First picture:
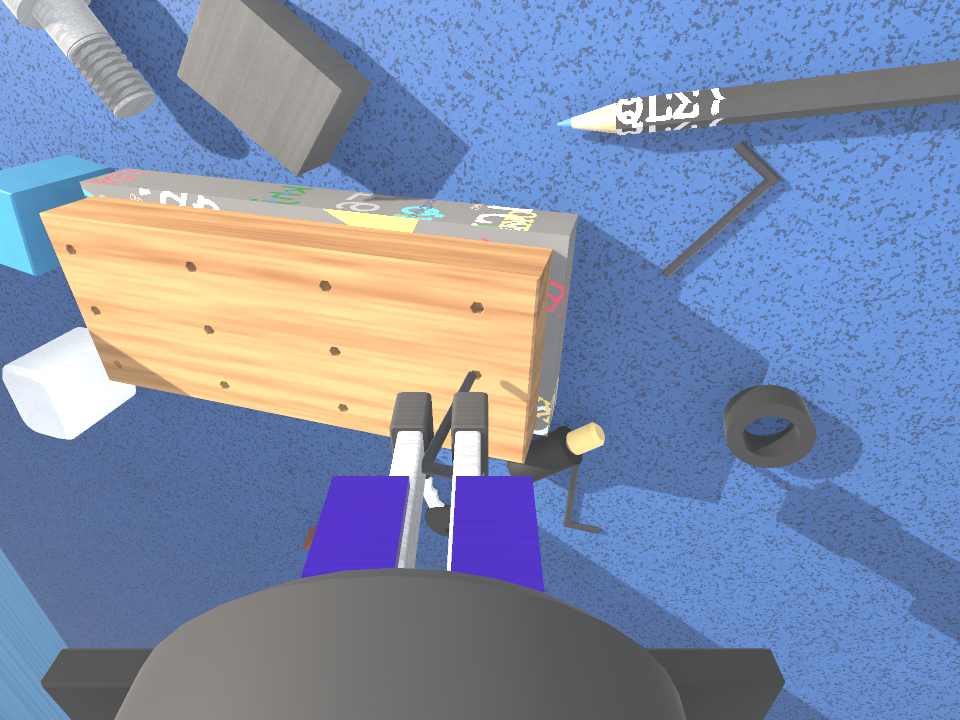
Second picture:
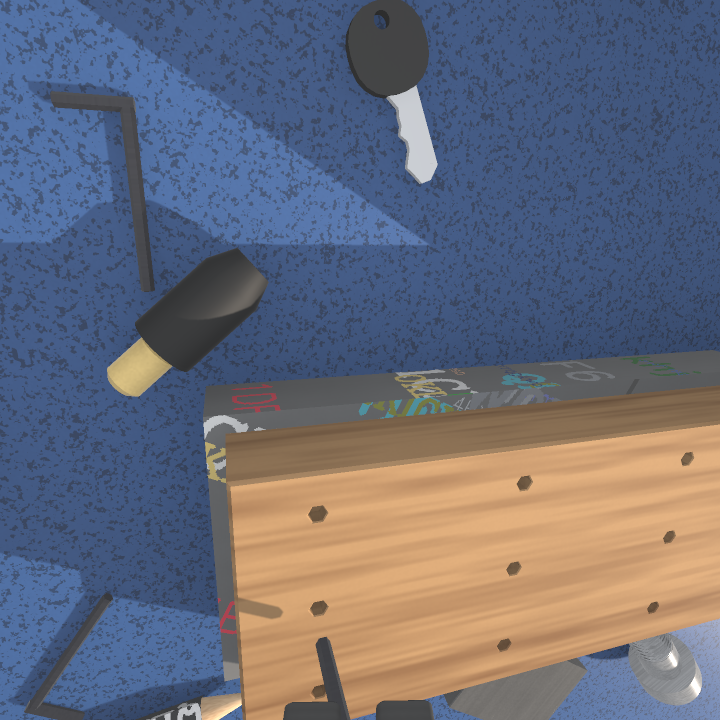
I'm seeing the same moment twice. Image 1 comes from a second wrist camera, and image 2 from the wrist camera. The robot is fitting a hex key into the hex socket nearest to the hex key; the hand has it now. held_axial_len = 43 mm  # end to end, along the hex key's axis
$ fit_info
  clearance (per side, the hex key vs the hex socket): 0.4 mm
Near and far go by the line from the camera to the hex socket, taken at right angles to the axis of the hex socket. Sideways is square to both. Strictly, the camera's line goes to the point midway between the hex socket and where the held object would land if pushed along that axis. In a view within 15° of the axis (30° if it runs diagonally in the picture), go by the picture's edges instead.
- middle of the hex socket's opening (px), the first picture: (476, 376)
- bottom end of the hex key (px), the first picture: (472, 375)
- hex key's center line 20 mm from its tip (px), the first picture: (451, 414)
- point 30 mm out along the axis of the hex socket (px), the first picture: (445, 435)
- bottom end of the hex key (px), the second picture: (322, 642)
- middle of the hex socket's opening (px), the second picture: (318, 608)
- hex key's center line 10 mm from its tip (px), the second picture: (333, 685)
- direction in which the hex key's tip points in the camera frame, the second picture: [-0.27, -0.27, 0.92]
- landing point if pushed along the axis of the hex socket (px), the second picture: (317, 622)
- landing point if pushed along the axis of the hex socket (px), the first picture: (476, 366)
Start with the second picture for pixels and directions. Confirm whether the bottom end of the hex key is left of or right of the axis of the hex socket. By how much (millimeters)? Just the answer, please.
0.8 mm left
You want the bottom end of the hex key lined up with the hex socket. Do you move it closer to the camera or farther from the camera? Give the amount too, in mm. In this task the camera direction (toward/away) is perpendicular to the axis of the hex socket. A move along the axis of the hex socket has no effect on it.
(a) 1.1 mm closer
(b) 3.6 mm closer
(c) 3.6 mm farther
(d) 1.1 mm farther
b
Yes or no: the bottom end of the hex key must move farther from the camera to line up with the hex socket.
no
